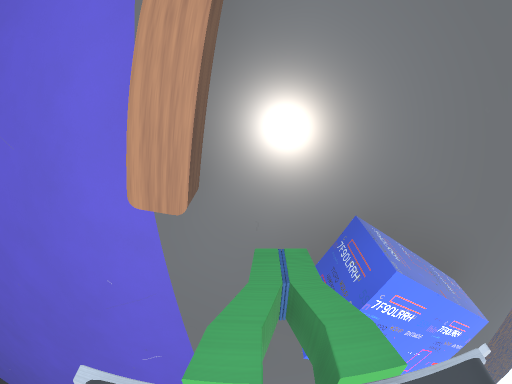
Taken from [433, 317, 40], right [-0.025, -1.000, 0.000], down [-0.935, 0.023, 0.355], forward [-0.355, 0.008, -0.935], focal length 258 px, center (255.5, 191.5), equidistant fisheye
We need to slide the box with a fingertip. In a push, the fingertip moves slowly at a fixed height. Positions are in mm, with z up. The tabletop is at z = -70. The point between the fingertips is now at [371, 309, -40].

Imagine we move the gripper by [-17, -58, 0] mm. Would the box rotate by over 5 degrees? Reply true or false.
true
